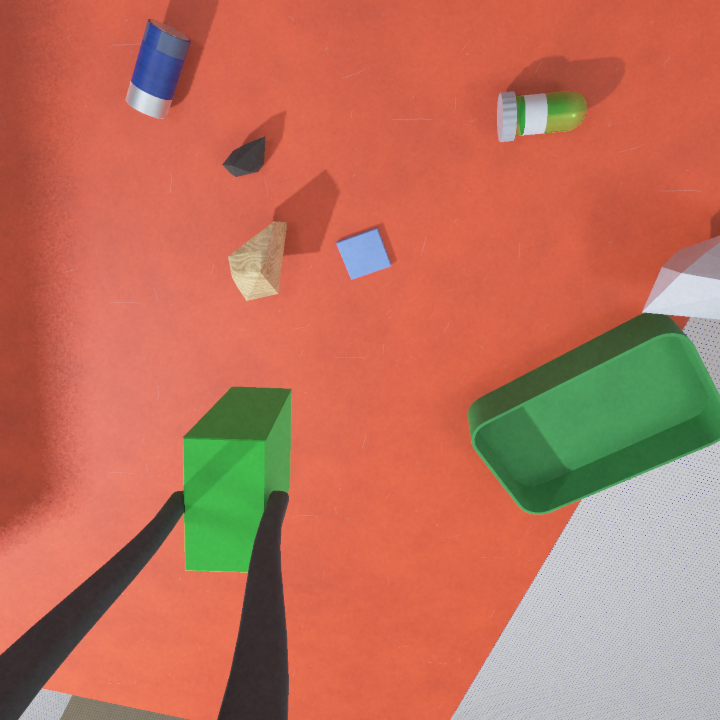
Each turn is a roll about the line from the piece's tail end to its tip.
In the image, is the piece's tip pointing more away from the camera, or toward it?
away
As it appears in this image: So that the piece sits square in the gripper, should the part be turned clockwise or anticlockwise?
anticlockwise
